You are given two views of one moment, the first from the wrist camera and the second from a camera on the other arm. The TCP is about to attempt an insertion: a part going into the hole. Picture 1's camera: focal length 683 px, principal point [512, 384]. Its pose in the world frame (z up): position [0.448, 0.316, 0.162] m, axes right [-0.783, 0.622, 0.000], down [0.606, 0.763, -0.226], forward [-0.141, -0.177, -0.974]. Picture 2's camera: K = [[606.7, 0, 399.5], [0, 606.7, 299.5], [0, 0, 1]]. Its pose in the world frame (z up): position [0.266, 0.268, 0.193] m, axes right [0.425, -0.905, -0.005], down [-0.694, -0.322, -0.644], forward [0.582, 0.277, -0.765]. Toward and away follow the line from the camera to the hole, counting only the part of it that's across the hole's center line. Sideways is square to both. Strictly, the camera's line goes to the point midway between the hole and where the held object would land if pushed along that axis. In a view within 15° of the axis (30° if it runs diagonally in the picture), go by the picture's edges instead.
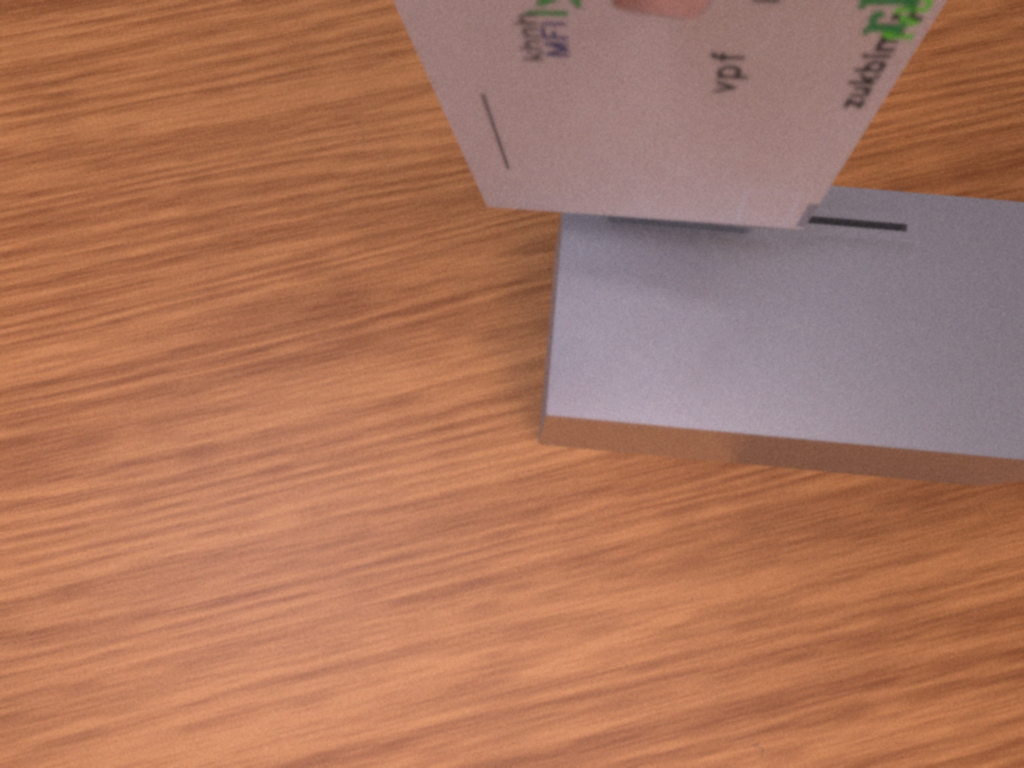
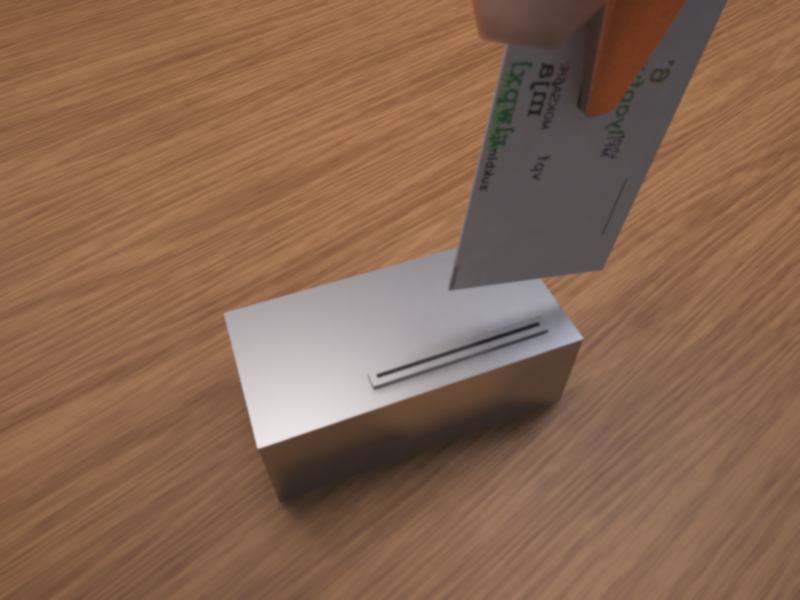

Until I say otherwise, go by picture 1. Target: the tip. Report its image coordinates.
[638, 215]
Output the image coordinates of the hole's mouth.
[763, 215]
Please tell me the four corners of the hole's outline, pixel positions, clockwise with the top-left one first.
[626, 199], [902, 223], [903, 231], [625, 207]
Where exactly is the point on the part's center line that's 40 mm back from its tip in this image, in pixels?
[645, 71]
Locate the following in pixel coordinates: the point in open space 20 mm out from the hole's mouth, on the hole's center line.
[807, 158]
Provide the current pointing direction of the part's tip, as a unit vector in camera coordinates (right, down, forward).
[0.16, 0.18, 0.97]
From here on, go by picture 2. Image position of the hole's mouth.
[460, 349]
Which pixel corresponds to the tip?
[528, 279]
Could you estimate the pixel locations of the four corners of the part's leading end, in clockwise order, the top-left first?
[451, 288], [597, 269], [598, 271], [452, 290]
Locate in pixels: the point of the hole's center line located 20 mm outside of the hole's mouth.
[465, 307]
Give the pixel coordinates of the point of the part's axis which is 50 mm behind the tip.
[580, 132]
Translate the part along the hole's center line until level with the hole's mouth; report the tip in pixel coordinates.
[522, 305]
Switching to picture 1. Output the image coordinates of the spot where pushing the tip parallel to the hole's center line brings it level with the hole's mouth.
[627, 245]
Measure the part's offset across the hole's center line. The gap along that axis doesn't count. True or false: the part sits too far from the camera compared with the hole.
False
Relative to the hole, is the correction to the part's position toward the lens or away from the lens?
Away from the lens
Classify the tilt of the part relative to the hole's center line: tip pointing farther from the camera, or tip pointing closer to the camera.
farther
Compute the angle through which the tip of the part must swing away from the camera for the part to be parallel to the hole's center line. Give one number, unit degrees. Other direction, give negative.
-7
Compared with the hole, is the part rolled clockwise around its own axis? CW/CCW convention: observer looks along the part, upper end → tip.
yes
